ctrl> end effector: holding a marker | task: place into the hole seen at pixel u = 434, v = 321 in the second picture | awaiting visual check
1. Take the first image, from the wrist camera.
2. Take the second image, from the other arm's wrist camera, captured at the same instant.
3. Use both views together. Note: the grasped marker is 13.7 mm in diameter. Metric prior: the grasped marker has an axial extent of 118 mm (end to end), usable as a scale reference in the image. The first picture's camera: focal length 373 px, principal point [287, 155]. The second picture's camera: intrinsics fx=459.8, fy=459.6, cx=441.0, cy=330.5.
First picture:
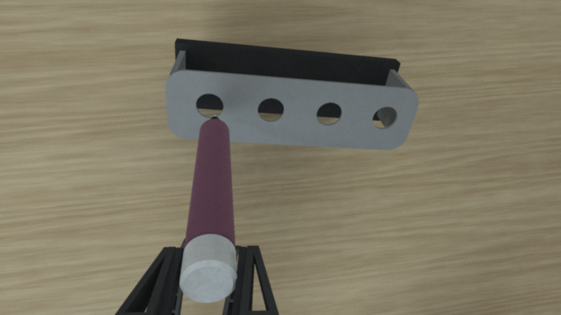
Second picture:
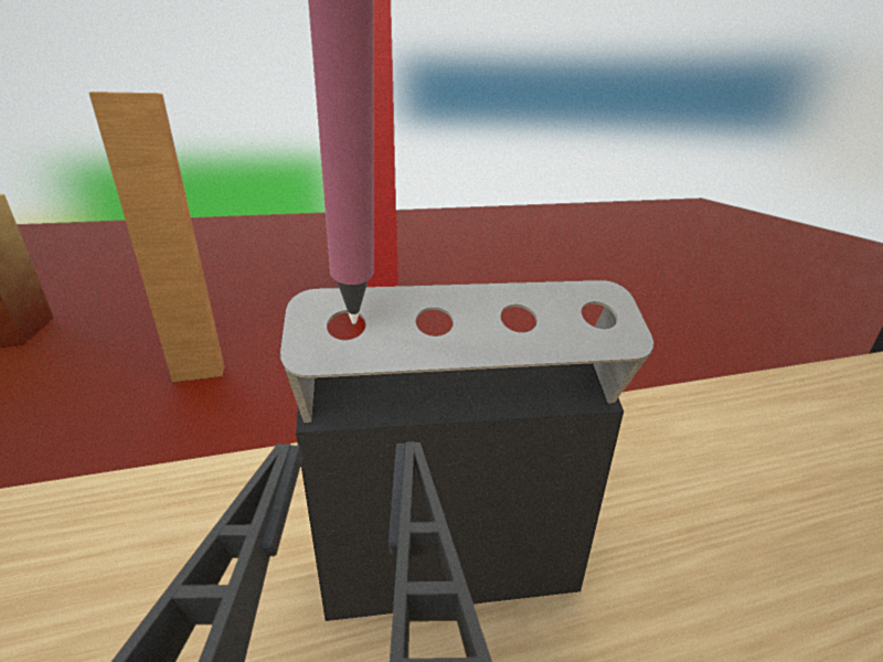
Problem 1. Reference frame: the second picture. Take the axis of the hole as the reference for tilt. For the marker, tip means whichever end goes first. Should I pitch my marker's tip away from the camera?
Yes.
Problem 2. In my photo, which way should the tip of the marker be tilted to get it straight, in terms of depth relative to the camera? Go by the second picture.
Away from the camera
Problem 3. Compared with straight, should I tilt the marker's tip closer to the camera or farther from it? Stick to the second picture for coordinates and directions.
Farther from the camera.
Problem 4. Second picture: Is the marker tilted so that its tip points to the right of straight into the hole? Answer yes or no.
no
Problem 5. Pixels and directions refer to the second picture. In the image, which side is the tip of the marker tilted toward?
Left
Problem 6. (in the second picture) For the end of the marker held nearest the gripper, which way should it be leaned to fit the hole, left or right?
left
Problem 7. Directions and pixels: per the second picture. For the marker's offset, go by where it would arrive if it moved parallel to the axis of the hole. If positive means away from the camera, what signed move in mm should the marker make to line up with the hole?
+4.2 mm
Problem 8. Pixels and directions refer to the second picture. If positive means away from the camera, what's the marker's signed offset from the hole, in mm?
-4.2 mm
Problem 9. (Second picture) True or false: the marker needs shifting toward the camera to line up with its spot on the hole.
False
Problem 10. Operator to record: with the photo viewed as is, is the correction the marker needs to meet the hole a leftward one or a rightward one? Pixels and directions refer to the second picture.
Rightward
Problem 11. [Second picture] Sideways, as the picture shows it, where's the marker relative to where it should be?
Too far left
